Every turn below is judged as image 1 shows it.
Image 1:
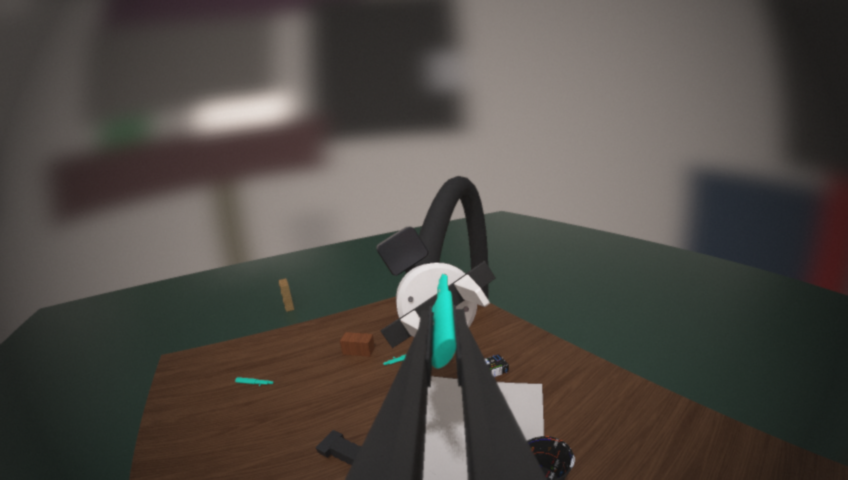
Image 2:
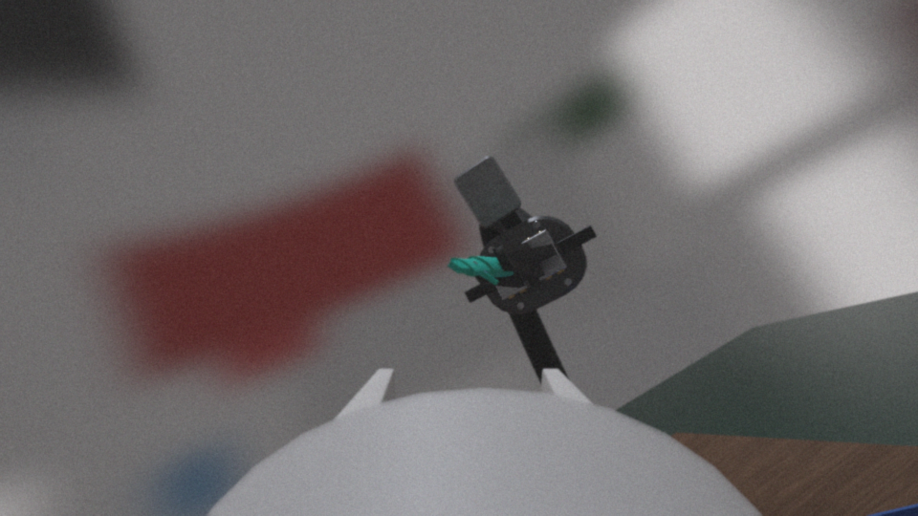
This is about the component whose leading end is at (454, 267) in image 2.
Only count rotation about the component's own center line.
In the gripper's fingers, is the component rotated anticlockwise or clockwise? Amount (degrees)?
28.6° clockwise

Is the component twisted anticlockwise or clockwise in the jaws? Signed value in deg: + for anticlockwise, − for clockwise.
-28.6
